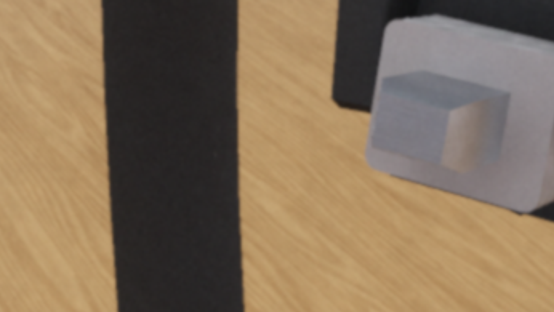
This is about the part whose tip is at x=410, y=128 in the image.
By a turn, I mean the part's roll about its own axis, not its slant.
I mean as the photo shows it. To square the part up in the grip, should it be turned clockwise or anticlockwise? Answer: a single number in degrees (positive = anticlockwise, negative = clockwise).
6
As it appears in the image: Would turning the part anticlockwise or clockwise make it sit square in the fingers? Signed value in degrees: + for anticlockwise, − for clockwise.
6
